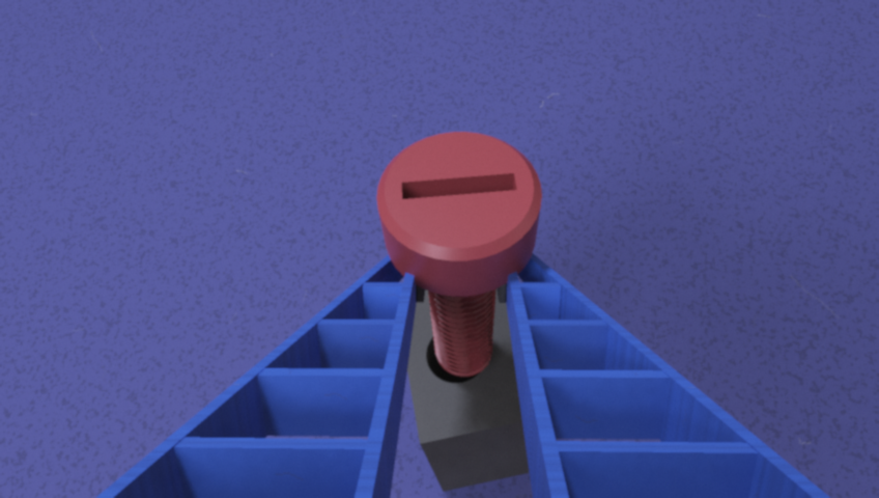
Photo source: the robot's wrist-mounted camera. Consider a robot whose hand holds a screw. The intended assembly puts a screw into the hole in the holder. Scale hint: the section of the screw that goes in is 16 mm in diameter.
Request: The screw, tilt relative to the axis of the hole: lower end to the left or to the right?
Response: Left
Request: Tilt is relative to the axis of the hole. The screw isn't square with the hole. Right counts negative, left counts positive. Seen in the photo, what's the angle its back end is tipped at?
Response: -3°
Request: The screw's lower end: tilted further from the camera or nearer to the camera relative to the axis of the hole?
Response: Nearer
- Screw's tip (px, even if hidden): [463, 350]
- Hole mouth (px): [456, 353]
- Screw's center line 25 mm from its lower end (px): [462, 307]
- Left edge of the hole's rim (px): [426, 359]
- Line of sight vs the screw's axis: 25°
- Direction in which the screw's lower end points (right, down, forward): [0.05, 0.56, 0.83]
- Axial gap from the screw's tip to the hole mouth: 2 mm
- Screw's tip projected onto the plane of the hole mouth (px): [464, 353]
